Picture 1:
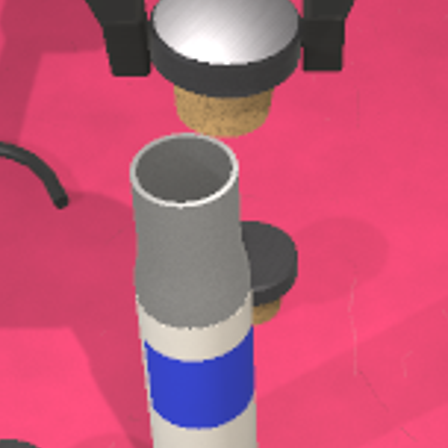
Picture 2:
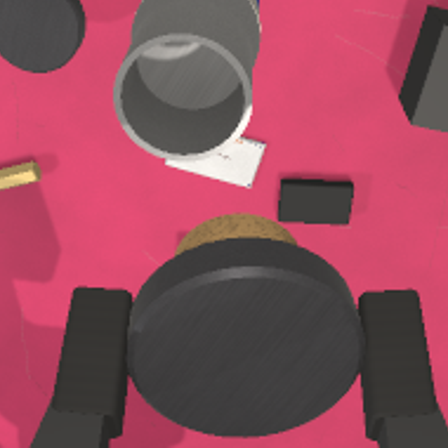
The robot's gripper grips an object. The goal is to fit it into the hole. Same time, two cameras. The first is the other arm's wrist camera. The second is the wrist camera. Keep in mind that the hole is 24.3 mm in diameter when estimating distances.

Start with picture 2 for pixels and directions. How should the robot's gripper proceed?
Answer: Swing the object's back end 3.8° left, pivoting on its leading end. Move the object 13 mm left and 15 mm toward the camera. Then guide it straight in.
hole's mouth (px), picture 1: (183, 168)
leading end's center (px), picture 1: (222, 106)
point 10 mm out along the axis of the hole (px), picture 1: (181, 139)
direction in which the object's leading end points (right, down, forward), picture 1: [-0.03, 0.75, 0.65]
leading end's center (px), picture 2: (237, 267)
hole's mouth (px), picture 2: (182, 99)
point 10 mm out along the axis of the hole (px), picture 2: (178, 120)
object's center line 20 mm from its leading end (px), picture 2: (245, 343)
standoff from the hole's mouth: 34 mm
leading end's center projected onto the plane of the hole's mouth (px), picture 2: (240, 173)
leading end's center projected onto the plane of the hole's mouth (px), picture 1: (228, 213)

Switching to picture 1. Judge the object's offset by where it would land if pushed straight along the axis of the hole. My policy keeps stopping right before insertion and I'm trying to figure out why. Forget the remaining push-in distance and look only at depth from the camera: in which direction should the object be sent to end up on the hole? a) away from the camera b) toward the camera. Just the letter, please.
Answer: a
